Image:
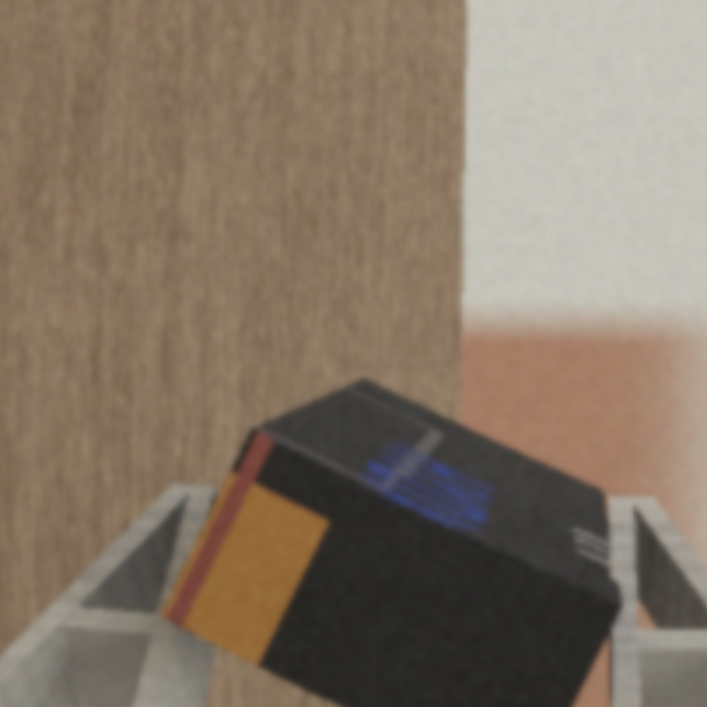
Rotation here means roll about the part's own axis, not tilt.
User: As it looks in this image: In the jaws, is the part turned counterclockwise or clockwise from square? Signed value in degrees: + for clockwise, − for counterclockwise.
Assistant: 25
